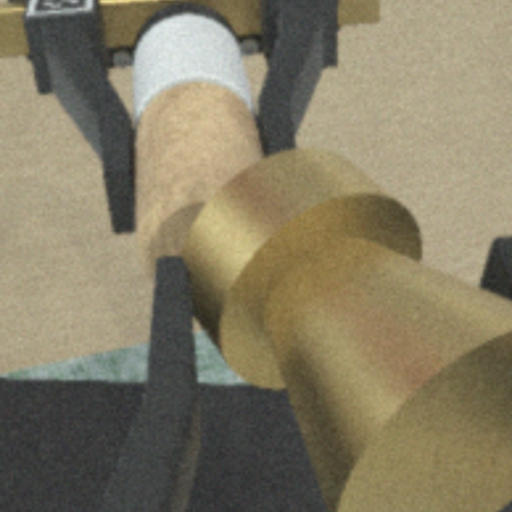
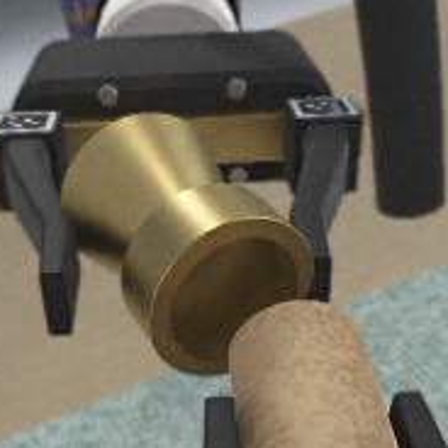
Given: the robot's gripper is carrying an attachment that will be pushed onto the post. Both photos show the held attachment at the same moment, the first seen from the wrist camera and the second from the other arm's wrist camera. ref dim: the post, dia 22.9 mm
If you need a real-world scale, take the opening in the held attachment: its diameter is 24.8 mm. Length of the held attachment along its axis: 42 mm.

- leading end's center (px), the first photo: (277, 245)
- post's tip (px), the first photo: (210, 252)
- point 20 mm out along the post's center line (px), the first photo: (221, 340)
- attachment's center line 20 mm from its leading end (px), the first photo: (355, 328)
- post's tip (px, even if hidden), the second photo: (294, 346)
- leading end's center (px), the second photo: (235, 302)
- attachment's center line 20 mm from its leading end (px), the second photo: (186, 247)
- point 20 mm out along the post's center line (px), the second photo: (278, 277)
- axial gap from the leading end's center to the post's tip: 6 mm
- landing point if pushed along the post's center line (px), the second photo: (239, 326)
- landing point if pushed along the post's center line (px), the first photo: (271, 220)

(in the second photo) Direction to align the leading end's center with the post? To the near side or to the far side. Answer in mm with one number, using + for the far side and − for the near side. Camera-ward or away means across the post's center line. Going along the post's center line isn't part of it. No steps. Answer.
7

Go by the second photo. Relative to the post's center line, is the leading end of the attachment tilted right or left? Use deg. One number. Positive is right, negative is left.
22

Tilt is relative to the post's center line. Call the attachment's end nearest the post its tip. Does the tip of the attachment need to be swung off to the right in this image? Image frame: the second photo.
No.
